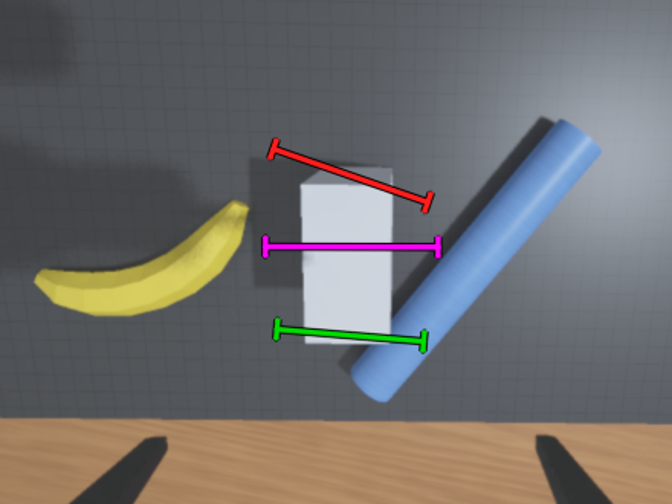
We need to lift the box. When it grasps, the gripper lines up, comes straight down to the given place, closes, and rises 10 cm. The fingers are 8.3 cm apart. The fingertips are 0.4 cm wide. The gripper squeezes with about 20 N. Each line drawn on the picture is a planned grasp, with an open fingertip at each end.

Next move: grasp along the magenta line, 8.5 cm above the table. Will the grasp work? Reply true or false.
true
